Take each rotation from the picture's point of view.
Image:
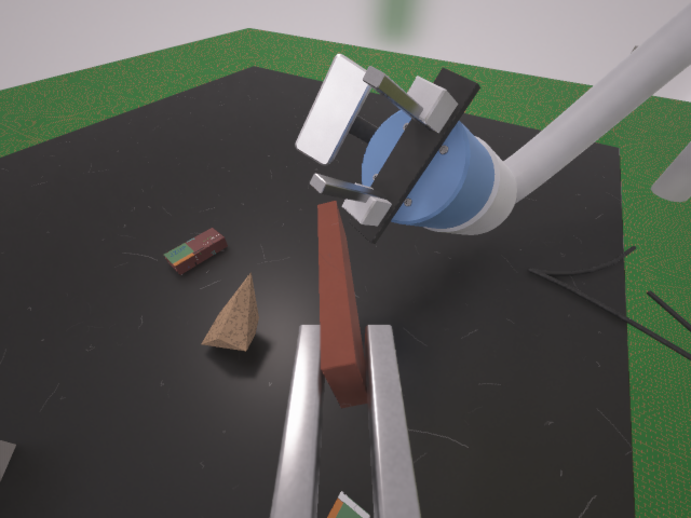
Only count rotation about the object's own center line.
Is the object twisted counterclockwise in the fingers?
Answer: yes

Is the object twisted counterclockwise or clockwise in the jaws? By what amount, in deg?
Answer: 13° counterclockwise
